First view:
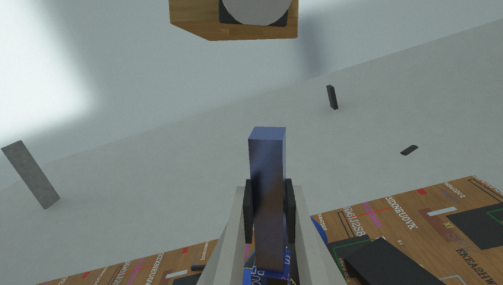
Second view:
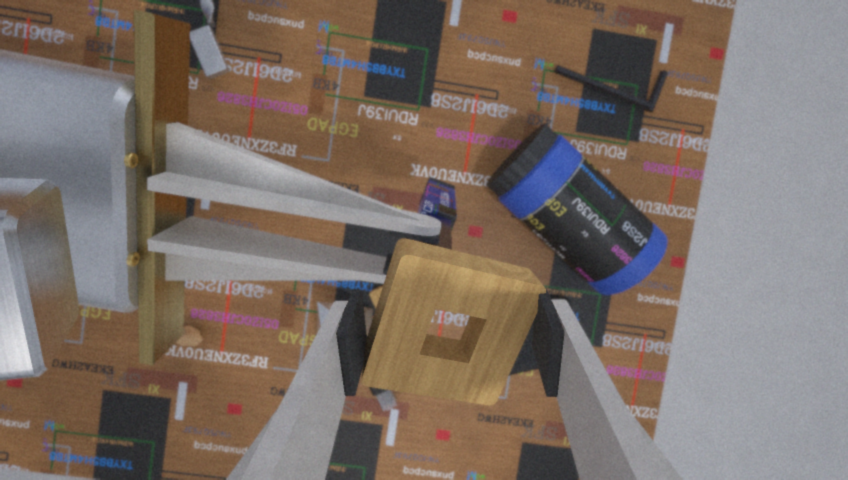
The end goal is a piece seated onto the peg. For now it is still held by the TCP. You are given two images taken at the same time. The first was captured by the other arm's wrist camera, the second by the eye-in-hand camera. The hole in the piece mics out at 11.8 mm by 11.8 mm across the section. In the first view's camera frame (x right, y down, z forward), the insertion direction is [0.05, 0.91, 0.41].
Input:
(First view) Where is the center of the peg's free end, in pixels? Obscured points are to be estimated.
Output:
(267, 132)
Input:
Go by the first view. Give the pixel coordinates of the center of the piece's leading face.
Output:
(243, 32)
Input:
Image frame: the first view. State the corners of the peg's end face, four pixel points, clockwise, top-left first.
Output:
(254, 126), (286, 127), (282, 140), (247, 138)
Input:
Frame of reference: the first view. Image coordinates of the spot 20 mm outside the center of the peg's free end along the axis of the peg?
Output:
(265, 73)
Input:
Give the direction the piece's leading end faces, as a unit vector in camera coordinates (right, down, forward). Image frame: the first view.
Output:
[0.01, 0.97, 0.23]
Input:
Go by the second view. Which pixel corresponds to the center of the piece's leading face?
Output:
(445, 315)
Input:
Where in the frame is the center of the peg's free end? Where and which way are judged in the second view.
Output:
(429, 282)
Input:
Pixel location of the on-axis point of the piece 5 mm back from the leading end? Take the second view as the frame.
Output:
(449, 326)
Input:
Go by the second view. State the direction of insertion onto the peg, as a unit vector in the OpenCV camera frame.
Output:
[0.05, -0.31, 0.95]
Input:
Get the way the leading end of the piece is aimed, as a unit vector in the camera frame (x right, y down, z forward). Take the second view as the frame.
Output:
[-0.14, -0.38, 0.92]
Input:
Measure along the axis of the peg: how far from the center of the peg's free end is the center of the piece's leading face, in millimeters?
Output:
32.2 mm
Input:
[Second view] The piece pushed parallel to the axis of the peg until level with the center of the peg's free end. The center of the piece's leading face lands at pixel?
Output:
(445, 265)
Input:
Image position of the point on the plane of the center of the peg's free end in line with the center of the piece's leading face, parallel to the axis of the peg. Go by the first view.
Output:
(249, 129)
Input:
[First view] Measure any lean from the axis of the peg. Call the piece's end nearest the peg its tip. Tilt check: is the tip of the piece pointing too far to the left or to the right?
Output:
left
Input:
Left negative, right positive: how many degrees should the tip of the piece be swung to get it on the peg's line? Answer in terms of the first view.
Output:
3°
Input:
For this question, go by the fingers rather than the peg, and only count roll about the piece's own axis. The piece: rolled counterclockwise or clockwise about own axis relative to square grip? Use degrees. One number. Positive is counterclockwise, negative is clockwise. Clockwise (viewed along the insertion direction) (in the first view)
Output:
-20
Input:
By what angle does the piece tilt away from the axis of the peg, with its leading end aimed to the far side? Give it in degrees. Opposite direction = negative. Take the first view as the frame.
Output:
-11
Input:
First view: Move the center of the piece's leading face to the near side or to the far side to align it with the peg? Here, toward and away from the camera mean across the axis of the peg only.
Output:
Near side
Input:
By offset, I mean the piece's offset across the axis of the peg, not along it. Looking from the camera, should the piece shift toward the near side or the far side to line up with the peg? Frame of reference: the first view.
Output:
Near side
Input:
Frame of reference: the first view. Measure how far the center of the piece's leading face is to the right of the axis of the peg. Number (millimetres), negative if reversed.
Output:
-6.4
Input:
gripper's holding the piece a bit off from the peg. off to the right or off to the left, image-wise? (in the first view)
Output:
to the left
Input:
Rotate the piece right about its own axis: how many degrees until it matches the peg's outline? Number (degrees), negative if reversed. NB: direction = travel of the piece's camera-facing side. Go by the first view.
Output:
-3
